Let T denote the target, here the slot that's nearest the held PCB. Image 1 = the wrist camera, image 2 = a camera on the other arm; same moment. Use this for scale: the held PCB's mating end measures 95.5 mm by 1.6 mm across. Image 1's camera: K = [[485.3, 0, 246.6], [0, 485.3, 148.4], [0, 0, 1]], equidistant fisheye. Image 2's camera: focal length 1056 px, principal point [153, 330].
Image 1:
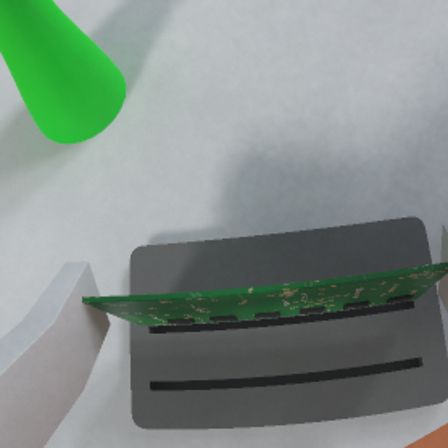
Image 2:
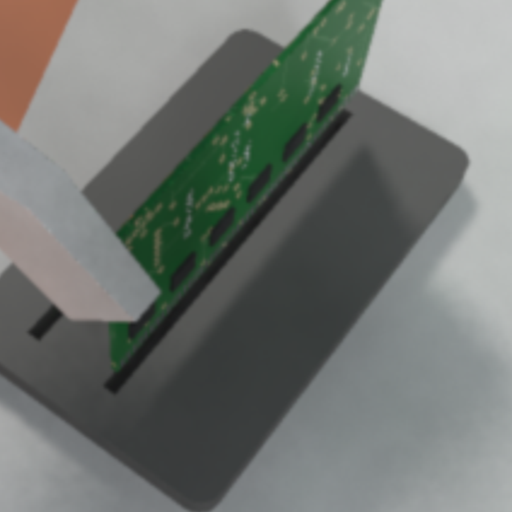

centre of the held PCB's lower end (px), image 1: [277, 315]
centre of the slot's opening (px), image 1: [280, 320]
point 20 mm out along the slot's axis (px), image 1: [276, 312]
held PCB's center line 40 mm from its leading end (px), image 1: [267, 295]
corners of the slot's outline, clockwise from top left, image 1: [150, 324], [411, 298], [413, 308], [150, 333]
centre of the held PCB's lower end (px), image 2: [243, 220]
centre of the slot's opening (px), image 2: [236, 240]
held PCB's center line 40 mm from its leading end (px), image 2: [261, 106]
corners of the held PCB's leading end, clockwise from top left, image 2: [346, 94], [352, 98], [124, 364], [118, 360]
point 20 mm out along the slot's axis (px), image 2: [244, 191]
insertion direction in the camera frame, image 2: [-0.01, 0.46, 0.89]
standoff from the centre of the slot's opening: 8.8 mm
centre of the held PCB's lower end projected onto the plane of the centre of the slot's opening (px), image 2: [239, 240]
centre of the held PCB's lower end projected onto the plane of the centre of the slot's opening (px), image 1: [278, 318]

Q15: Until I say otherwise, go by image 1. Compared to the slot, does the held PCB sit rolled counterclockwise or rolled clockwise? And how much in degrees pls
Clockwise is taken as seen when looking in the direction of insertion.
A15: 0 deg
